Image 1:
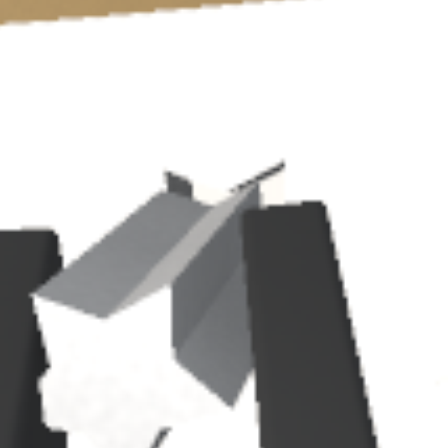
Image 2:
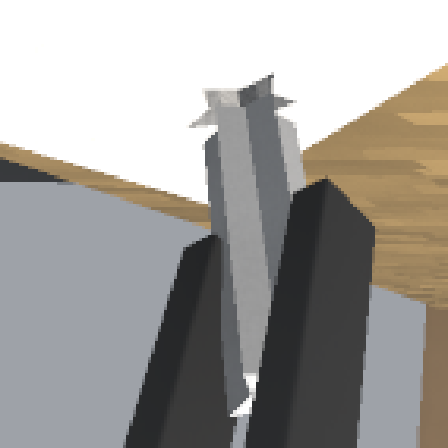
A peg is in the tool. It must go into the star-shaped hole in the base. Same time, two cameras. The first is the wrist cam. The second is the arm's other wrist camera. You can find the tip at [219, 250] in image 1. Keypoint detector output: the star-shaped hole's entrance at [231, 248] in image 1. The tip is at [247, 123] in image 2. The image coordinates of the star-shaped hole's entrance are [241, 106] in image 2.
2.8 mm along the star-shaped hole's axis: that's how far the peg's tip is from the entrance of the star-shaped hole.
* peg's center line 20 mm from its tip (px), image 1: [163, 321]
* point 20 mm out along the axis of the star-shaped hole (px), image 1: [201, 262]
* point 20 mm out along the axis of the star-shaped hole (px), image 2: [267, 263]
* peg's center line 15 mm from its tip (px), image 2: [262, 230]
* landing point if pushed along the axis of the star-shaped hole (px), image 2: [244, 104]
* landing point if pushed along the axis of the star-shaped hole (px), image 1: [223, 249]
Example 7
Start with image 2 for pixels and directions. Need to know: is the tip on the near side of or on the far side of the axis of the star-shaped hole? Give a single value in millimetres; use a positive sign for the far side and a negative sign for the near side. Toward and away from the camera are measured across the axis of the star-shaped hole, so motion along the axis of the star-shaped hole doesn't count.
0
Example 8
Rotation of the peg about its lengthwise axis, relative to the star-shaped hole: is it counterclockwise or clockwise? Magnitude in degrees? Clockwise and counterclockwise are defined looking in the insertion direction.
2° counterclockwise
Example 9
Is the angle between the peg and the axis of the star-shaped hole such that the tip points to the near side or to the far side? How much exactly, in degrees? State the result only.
11° to the far side
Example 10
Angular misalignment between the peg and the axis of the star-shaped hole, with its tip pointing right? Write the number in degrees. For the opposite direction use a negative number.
1
